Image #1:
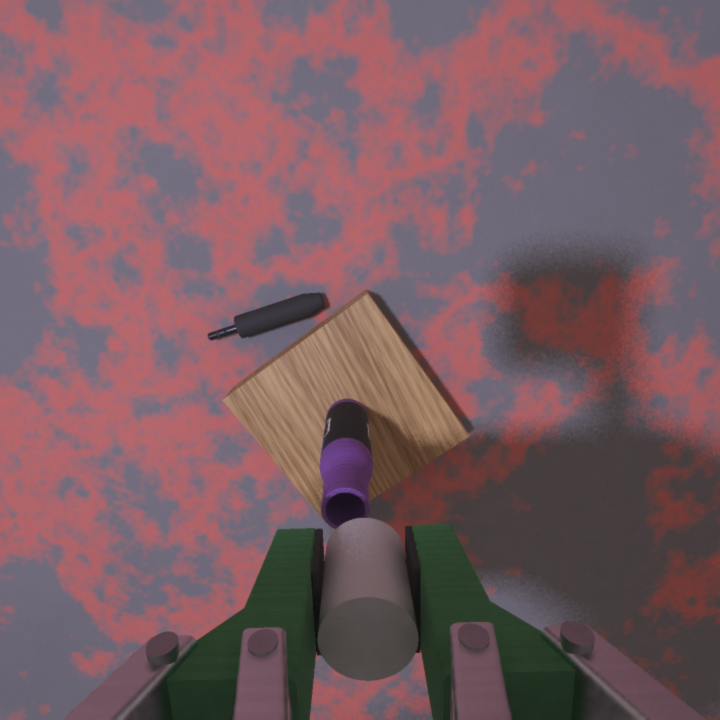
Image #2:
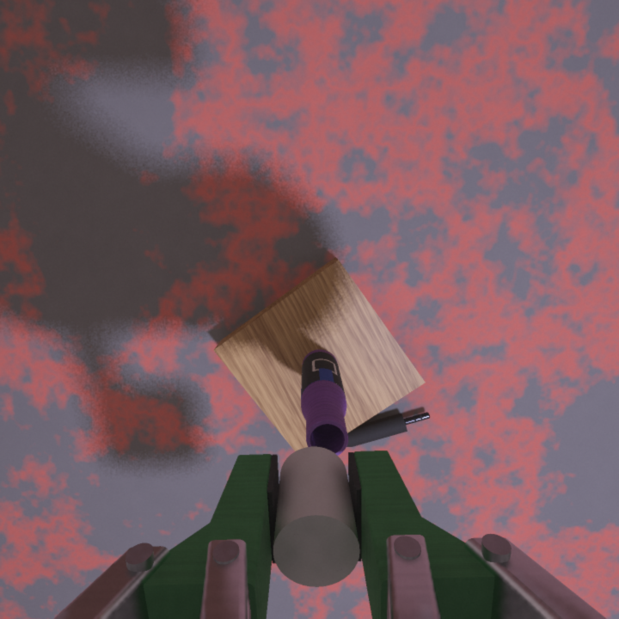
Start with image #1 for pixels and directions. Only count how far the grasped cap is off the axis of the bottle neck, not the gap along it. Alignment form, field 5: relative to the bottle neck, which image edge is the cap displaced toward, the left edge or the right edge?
Right edge
